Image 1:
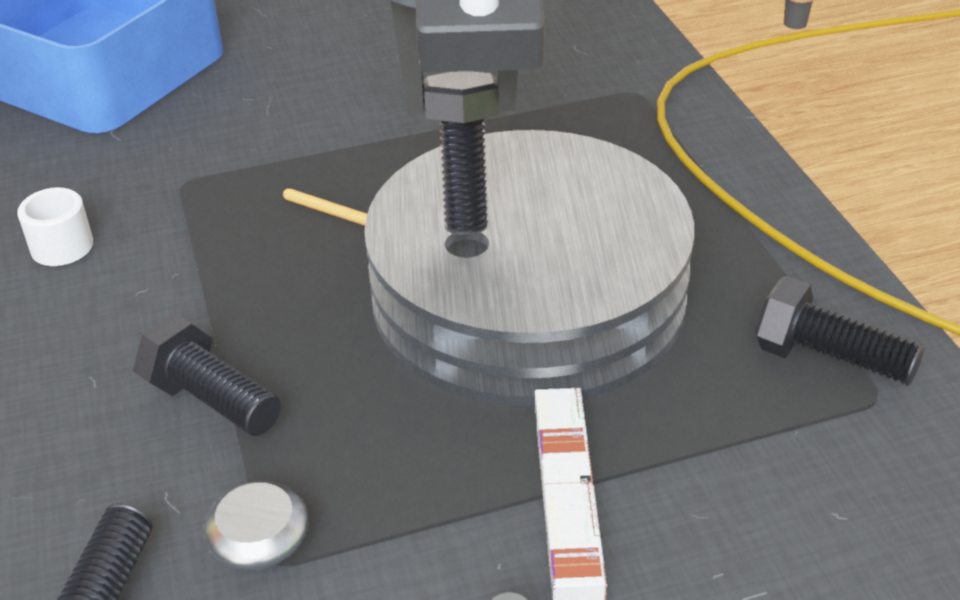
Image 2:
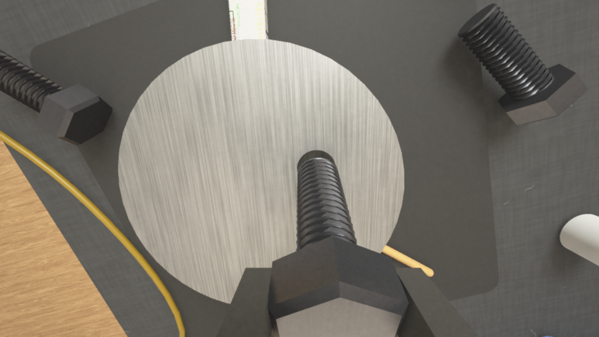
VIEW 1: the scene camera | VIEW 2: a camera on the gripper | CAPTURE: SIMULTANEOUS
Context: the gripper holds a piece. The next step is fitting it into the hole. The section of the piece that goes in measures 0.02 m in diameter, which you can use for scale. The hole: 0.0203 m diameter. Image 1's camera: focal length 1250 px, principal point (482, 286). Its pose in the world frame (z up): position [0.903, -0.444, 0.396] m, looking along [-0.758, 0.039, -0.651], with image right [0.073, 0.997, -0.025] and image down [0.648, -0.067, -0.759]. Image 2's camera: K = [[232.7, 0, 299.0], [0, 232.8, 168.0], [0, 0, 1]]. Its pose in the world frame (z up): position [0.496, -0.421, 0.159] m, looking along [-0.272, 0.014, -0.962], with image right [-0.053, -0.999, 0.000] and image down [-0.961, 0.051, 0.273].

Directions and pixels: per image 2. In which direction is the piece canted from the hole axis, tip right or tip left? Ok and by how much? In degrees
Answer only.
4° right

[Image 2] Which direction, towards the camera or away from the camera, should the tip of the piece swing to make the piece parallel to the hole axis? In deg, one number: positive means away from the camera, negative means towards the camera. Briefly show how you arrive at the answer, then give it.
If it were straight, the piece would be seen about 18° from end-on
It's seen about 34° from end-on
Its rear end leans 34 - 18 = 16° away from the camera, so its tip points towards the camera
Final answer: 16

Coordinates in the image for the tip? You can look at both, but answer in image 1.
(466, 227)

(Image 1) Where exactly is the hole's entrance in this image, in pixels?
(466, 243)

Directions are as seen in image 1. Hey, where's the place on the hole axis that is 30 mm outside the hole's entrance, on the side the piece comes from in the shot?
(464, 189)

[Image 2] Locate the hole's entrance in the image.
(316, 169)

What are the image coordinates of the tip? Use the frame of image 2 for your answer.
(317, 174)

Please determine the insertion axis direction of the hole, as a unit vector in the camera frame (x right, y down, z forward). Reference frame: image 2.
[0.00, -0.27, 0.96]

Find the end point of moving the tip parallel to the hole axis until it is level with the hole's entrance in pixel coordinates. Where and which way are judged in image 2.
(316, 169)

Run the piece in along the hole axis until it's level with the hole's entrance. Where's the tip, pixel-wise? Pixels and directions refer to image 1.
(466, 243)
